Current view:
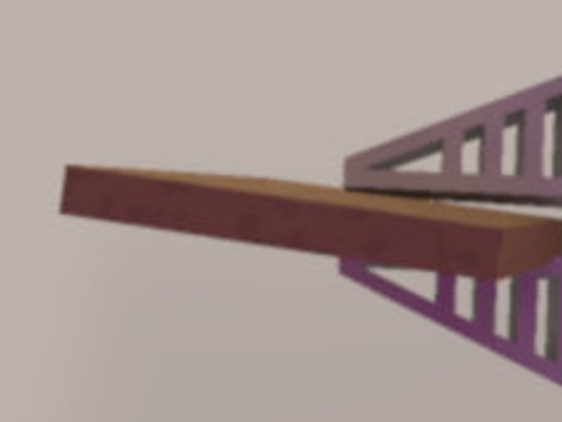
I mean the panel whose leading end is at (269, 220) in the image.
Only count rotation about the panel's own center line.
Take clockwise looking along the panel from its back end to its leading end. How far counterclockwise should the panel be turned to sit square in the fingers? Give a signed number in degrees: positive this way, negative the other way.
-6
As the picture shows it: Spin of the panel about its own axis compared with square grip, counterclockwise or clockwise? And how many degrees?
6° clockwise
